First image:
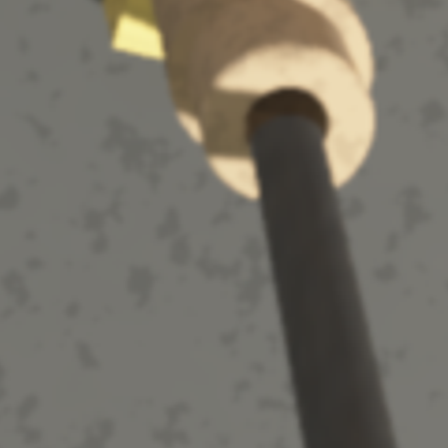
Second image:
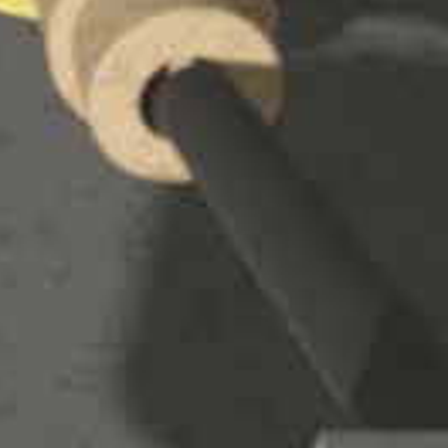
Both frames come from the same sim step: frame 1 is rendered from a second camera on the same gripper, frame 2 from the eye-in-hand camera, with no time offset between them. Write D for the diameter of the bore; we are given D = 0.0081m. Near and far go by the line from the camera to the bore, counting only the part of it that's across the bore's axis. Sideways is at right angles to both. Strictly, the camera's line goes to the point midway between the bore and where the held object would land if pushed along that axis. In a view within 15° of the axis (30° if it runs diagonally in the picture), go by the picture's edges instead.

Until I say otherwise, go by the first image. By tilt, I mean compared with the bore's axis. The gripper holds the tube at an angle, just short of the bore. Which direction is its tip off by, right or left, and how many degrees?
Right, 4 degrees
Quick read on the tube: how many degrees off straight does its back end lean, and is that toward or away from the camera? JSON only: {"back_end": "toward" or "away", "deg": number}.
{"back_end": "away", "deg": 10}
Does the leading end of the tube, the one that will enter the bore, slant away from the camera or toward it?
toward
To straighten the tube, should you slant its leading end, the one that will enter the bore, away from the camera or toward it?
away
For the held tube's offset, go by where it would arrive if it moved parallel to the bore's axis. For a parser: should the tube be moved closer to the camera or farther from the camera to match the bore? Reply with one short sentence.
It should be moved closer to the camera.
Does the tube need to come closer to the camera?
Yes.
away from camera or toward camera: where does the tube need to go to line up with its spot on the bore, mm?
toward camera, 1 mm
